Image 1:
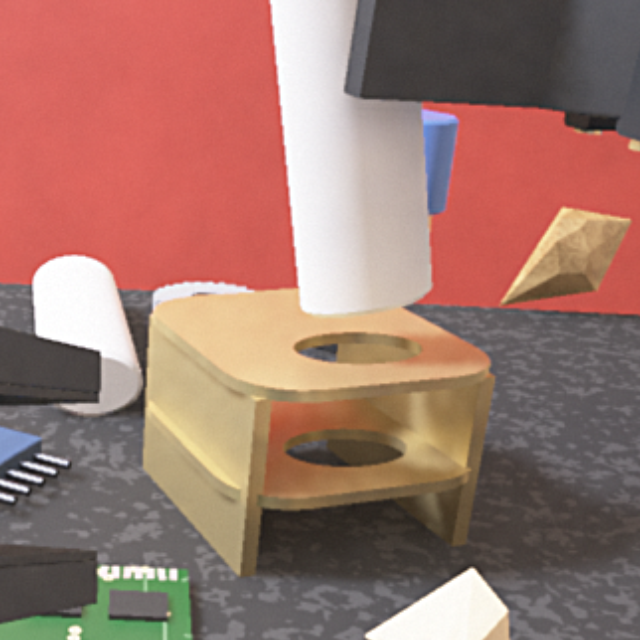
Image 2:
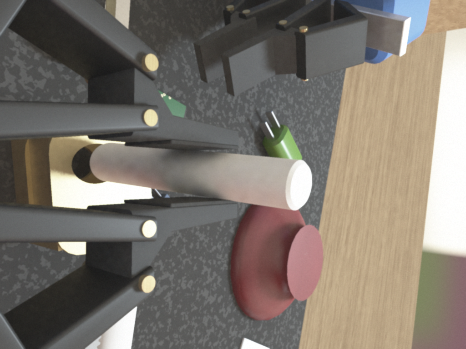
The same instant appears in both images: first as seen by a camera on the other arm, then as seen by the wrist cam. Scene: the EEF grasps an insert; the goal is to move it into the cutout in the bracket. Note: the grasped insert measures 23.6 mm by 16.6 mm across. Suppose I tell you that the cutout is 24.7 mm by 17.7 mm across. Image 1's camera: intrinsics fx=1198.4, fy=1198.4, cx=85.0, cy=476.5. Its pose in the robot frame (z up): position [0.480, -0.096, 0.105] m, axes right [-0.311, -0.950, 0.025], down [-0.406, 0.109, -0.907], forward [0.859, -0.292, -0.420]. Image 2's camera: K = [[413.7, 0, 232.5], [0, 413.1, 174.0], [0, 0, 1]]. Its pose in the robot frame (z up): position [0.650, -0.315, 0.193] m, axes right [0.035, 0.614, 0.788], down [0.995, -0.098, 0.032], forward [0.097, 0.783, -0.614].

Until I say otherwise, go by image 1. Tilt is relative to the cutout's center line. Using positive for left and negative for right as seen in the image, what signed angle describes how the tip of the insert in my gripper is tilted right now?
-11.0°
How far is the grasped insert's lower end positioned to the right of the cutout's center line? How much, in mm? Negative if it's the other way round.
+1
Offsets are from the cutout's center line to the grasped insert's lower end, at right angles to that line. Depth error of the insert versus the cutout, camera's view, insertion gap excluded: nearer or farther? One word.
nearer
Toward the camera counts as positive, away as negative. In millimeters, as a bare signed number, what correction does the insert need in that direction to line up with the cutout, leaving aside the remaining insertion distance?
-1
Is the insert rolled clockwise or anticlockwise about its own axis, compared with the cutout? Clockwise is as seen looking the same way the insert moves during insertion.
Clockwise
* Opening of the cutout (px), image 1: [358, 347]
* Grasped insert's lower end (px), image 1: [366, 302]
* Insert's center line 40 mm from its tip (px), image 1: [349, 68]
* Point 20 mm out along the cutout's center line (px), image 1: [371, 238]
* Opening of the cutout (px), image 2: [97, 163]
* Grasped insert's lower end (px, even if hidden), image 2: [109, 161]
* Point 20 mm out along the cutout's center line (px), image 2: [126, 164]
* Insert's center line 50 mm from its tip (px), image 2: [210, 174]
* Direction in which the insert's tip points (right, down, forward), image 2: [-0.88, -0.11, 0.46]
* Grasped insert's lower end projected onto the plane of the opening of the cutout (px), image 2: [97, 161]
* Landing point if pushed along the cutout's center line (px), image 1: [361, 349]
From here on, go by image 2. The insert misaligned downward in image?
No
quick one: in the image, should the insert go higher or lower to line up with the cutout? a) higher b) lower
b
